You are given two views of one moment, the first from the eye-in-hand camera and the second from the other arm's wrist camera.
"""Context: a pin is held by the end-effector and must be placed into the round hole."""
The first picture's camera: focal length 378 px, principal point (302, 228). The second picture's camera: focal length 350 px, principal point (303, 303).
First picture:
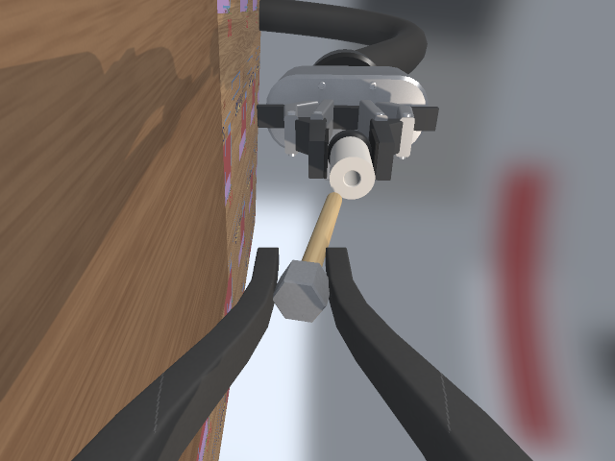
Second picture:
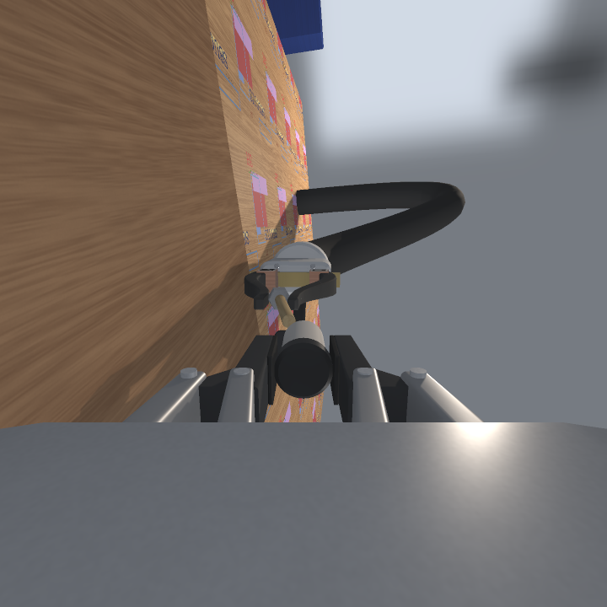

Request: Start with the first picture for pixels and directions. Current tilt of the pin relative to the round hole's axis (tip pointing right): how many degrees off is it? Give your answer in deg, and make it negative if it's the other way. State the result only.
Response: 8
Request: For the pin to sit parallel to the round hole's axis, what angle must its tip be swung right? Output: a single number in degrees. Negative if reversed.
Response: -8
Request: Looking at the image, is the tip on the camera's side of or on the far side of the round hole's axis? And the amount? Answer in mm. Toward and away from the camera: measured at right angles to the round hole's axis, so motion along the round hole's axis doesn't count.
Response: Far side, 7.3 mm
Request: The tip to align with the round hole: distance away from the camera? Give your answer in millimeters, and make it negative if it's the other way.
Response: -7.3
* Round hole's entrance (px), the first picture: (352, 178)
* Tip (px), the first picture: (334, 199)
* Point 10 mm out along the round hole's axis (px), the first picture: (353, 187)
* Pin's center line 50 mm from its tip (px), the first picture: (311, 263)
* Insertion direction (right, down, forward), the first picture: [0.08, -0.48, 0.87]
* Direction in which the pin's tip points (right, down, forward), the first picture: [0.21, -0.47, 0.86]
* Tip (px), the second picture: (288, 321)
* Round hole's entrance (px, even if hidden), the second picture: (303, 339)
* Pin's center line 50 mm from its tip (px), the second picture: (281, 302)
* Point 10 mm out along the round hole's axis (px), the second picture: (303, 333)
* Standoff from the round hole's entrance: 3.9 mm
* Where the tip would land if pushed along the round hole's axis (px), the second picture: (288, 323)
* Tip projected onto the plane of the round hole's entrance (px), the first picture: (334, 195)
